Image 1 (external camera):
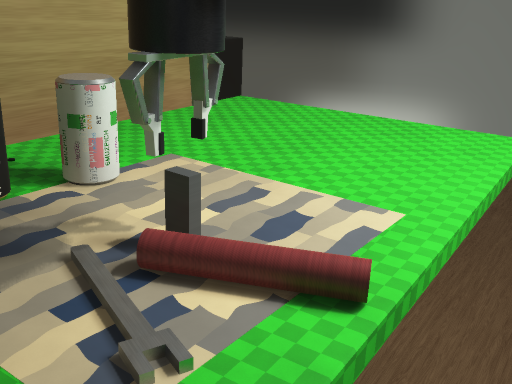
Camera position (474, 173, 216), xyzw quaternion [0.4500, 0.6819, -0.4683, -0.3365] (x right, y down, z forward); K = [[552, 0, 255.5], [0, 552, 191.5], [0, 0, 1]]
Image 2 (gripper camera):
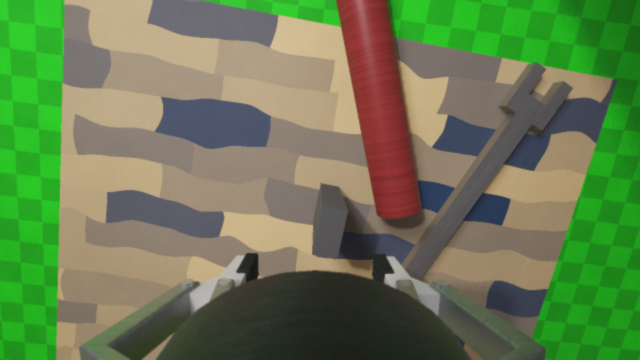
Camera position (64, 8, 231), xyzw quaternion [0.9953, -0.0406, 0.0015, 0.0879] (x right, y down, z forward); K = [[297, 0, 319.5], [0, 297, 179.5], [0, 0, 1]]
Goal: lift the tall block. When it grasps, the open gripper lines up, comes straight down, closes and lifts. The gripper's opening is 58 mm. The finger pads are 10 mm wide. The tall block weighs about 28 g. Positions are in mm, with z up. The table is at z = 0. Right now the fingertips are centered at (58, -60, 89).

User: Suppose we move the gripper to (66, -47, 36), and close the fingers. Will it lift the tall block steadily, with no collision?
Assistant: Yes

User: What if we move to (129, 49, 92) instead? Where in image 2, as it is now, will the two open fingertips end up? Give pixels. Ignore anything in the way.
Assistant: (389, 20) and (522, 22)

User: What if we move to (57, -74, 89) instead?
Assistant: (259, 288) and (371, 289)

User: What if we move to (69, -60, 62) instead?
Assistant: (286, 242) and (382, 242)

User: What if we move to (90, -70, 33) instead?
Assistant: (320, 238) and (403, 238)

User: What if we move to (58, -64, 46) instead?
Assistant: (272, 240) and (360, 240)

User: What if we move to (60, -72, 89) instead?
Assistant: (265, 284) and (377, 285)

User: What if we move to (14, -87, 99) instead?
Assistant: (172, 330) and (290, 330)

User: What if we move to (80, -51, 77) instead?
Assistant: (301, 235) and (408, 236)
